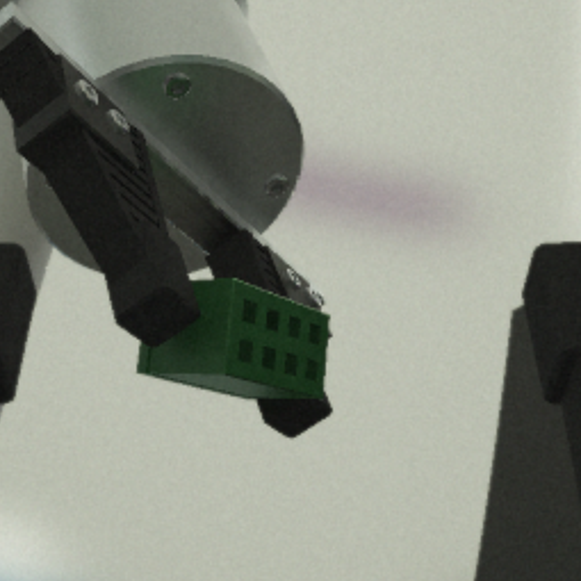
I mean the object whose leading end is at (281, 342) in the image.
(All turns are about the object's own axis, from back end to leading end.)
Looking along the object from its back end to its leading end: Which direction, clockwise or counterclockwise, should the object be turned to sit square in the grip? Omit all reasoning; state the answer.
Counterclockwise

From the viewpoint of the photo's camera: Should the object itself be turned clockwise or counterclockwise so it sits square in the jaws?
Clockwise

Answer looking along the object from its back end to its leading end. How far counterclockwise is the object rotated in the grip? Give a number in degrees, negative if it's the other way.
-14

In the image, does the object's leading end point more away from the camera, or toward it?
Toward

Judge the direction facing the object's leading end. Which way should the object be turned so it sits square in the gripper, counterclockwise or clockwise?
Clockwise
